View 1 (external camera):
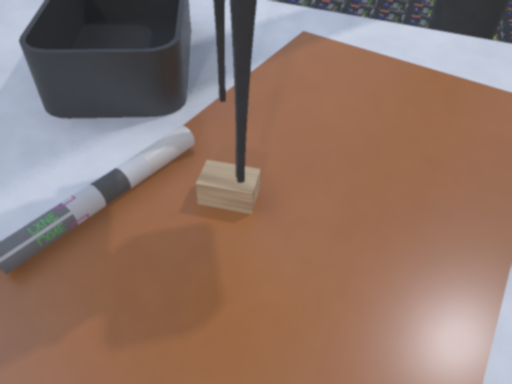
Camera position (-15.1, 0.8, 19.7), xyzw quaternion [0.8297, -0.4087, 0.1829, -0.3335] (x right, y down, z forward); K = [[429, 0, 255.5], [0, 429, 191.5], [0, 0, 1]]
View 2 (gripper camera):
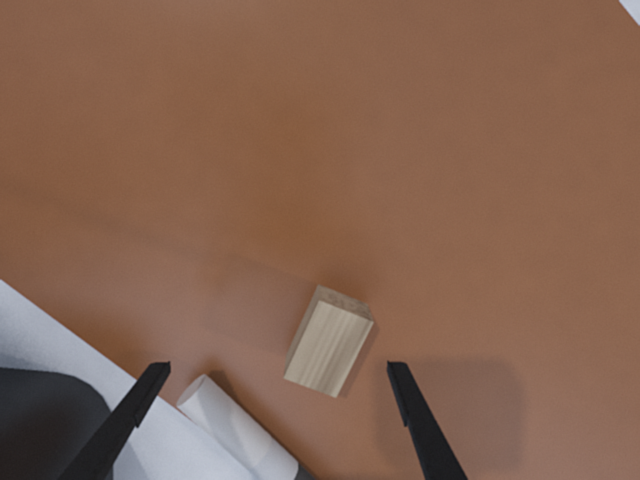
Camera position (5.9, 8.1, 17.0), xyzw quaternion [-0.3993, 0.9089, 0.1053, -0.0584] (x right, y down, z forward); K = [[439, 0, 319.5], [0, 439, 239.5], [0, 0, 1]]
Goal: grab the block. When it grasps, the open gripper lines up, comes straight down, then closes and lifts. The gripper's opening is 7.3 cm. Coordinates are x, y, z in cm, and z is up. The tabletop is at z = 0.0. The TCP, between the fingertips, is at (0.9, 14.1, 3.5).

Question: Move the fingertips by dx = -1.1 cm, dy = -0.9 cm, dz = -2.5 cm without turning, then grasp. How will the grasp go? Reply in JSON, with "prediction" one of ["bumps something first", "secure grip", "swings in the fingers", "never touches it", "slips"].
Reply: {"prediction": "secure grip"}

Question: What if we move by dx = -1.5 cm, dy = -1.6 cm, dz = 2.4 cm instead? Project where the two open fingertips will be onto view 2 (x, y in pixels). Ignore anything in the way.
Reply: (221, 409) and (475, 407)

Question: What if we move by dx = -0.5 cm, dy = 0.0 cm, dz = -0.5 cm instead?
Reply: (185, 367) and (392, 366)
